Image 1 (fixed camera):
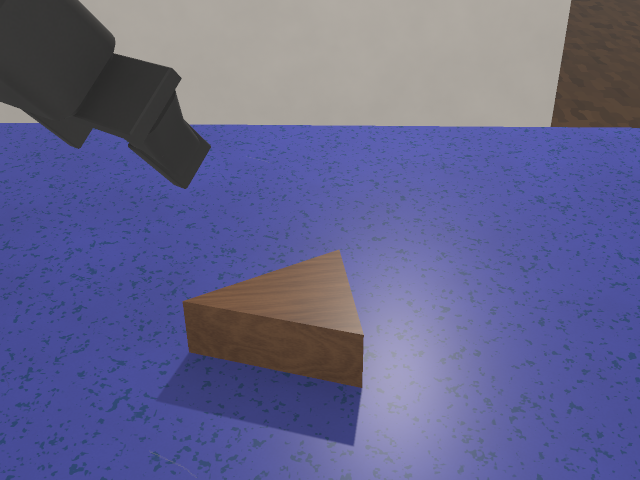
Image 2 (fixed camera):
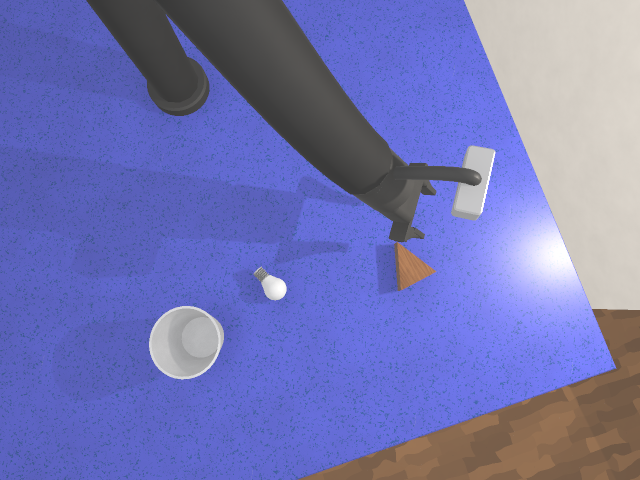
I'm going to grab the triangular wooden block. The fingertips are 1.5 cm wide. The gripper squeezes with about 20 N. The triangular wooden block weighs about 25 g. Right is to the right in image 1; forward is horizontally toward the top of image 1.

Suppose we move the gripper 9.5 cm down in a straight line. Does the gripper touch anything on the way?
Yes
